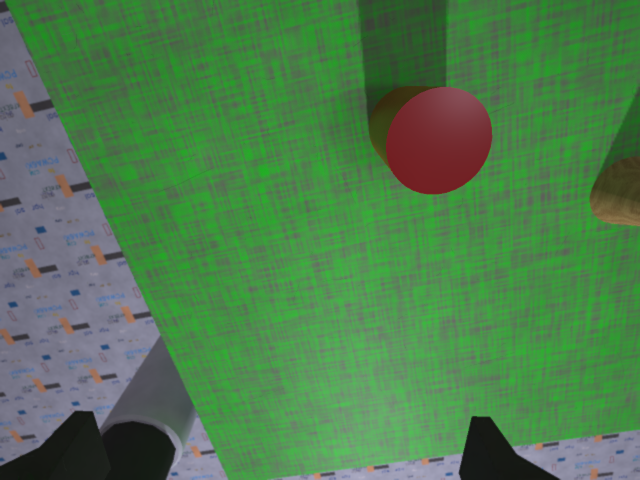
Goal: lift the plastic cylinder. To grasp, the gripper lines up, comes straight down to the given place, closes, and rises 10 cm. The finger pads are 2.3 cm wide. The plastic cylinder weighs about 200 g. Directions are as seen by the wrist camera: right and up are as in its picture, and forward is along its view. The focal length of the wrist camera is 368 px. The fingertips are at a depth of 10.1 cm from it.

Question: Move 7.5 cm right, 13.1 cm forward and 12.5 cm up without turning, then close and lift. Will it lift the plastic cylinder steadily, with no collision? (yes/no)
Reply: yes

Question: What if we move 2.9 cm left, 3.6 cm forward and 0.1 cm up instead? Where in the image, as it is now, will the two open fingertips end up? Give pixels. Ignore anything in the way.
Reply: (83, 386) and (349, 390)

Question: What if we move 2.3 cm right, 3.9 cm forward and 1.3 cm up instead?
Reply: (222, 352) and (484, 355)
